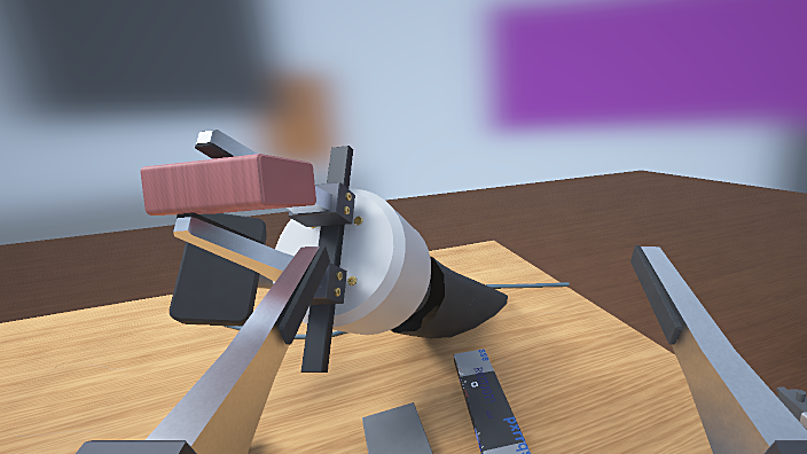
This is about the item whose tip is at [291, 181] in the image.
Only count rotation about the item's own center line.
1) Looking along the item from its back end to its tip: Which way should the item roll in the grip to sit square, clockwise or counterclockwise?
Counterclockwise
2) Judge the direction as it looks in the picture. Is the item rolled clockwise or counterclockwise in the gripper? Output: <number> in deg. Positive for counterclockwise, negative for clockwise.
23
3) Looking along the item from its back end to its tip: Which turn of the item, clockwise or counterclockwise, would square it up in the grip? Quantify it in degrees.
Counterclockwise, 23°
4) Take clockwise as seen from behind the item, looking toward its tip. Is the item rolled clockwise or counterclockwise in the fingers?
Clockwise
